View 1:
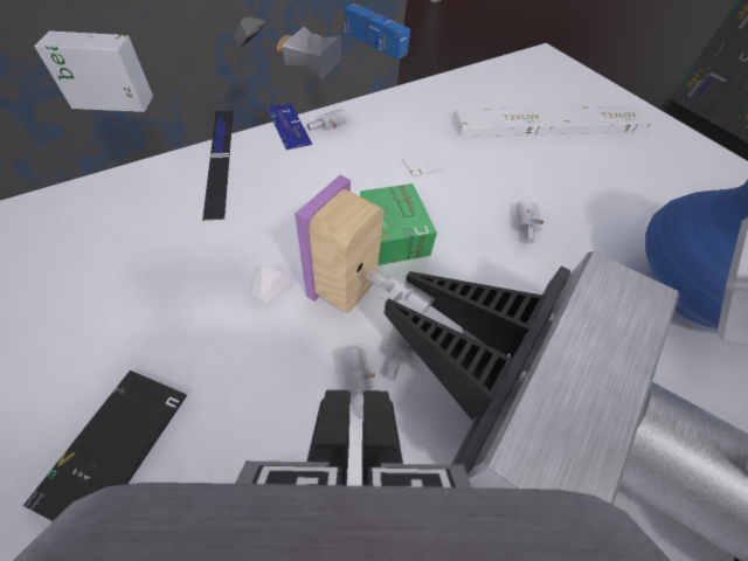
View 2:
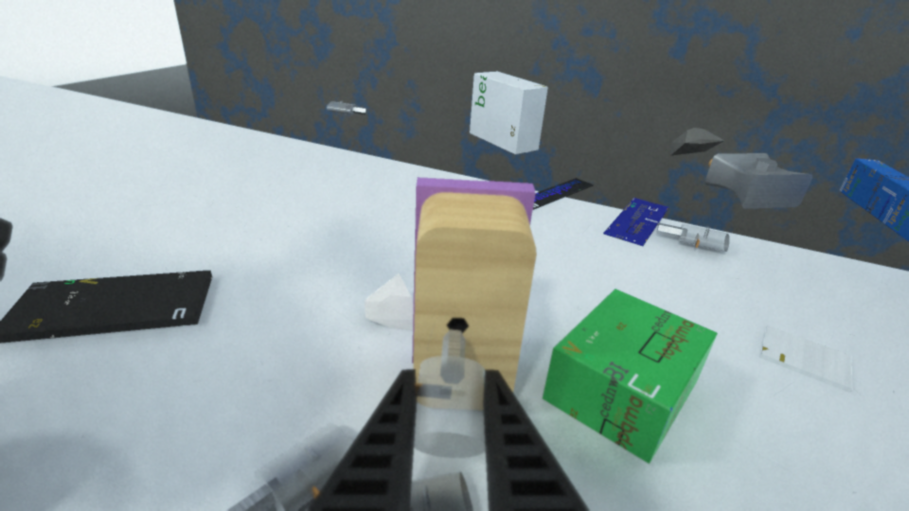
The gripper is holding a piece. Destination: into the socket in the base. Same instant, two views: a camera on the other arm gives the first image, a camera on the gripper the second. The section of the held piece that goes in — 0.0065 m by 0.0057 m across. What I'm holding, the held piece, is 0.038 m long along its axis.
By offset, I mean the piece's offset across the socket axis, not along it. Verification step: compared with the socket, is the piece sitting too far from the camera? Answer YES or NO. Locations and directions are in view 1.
NO

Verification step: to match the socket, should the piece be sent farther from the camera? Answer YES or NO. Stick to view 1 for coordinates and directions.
YES

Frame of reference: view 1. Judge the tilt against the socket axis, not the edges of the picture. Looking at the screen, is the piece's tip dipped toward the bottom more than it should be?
No
